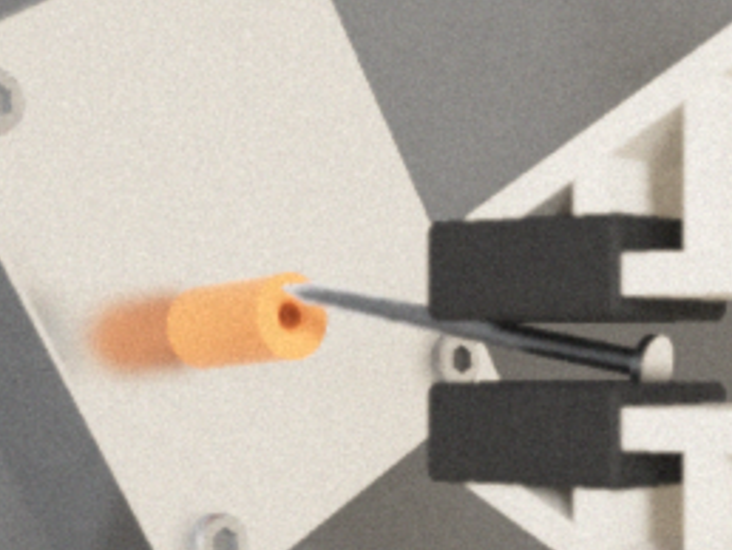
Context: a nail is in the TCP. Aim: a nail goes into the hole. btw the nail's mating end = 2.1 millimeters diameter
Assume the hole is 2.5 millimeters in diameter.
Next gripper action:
Swing the nail's tail end 16 degrees toward the top of the picture and 11 degrees to the near side, pivoting on its tip. Shift the nail 0.3 cm toward the bottom of the picture and 0.3 cm to the far side. Then slide it straight in.
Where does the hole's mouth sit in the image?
(292,316)
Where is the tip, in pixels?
(282,287)
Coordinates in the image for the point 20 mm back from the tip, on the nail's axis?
(476,328)
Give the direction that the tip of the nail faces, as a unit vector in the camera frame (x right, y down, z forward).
[-0.84, -0.18, 0.52]
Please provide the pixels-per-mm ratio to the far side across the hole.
9.1
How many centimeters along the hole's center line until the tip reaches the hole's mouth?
0.4 cm
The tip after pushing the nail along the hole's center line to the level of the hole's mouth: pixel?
(256,291)
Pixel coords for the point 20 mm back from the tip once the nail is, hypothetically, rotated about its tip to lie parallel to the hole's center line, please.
(443,263)
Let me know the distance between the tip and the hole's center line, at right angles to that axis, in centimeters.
0.4 cm
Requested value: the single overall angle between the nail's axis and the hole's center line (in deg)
19 degrees
